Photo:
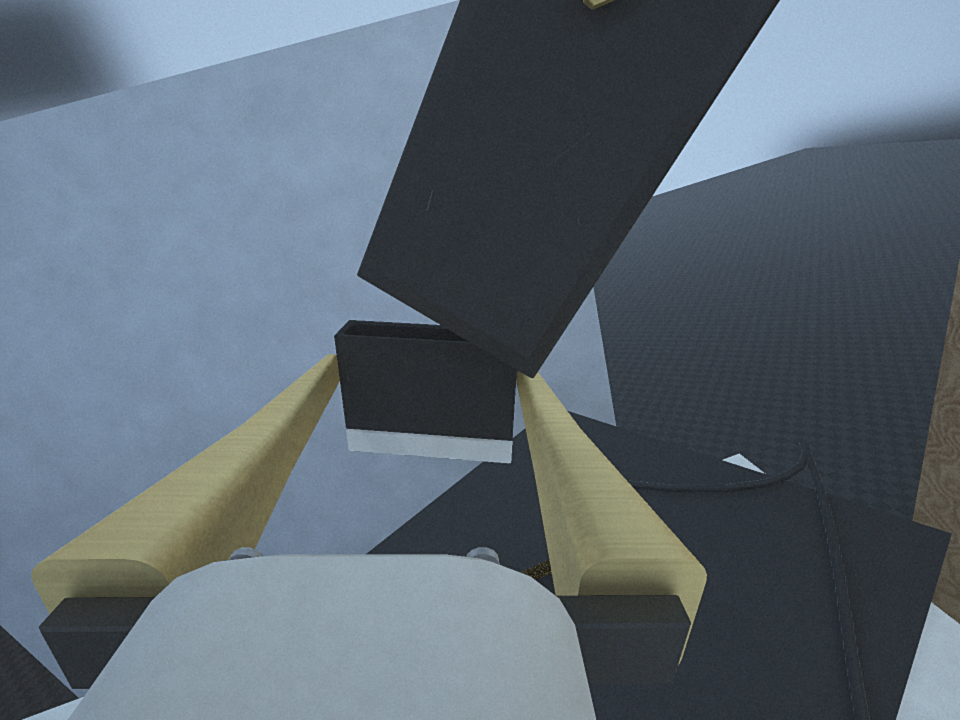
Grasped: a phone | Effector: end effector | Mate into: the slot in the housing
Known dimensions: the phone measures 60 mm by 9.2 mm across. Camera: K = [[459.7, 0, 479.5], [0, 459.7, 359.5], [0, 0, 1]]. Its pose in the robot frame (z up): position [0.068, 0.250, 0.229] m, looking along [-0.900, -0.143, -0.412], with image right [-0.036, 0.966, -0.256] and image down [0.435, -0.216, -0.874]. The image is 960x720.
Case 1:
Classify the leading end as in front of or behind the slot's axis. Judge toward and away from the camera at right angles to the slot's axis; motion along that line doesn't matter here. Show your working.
Leading end at (448, 322), slot at (429, 332)
Gap along the axis ≈ 16.1 mm
Pushed straight in, it lands at (449, 370)
Its miss has a component of 38.3 px toward the viewer
Scale that way ≈ 1.21 px/mm
Offset = 38.3 / 1.21 = 31.7 mm
Answer: In front
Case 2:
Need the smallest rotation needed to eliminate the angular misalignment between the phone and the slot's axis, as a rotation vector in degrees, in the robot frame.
[25, -3, 1]
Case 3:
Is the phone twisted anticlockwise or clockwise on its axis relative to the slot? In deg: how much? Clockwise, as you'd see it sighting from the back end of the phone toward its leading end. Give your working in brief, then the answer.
Across its leading end, its midline runs from (362, 271) to (535, 373)
Matched to the slot, that would run from (355, 275) to (536, 366)
So it's rolled about 10° clockwise
Answer: Clockwise, 10 deg
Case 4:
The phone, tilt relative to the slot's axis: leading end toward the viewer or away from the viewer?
Away
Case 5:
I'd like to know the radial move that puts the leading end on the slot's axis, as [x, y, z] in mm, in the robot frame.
[-30.6, -10.0, 2.9]
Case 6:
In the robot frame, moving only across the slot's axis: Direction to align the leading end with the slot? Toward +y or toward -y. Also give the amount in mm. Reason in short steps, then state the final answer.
Move to the right ≈ -6.5 mm, along [-0.13, 0.95, -0.27]
Move away from the viewer ≈ 31.6 mm, along [-0.99, -0.12, 0.03]
y: -6.5 × 0.95 + 31.6 × -0.12 = -10.0 mm
Answer: -y, 10.0 mm
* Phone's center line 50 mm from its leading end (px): (531, 159)
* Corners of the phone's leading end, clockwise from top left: (355, 274), (369, 268), (537, 367), (533, 379)
